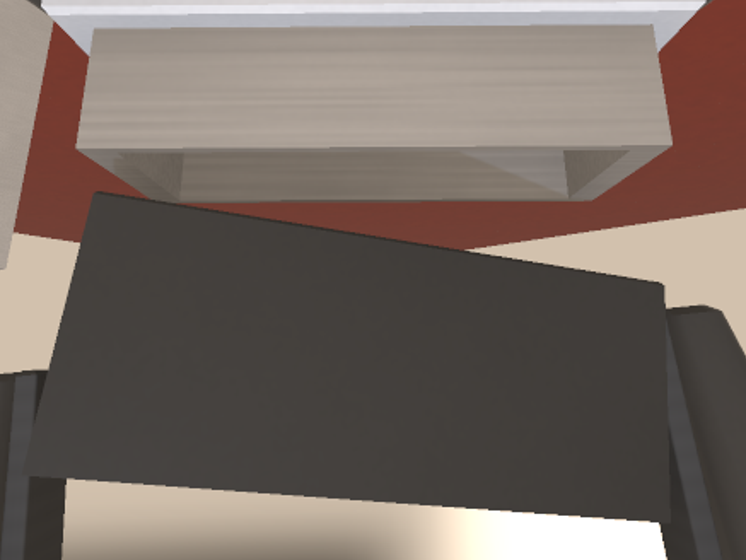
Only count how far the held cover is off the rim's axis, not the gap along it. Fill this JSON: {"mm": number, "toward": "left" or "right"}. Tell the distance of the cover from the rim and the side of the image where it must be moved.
{"mm": 1.4, "toward": "right"}
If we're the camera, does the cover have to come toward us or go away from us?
toward us
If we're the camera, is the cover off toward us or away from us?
away from us
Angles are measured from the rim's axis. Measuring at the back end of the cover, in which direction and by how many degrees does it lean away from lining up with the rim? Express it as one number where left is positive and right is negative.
+7.1°
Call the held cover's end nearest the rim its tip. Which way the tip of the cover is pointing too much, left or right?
It points too much to the right.
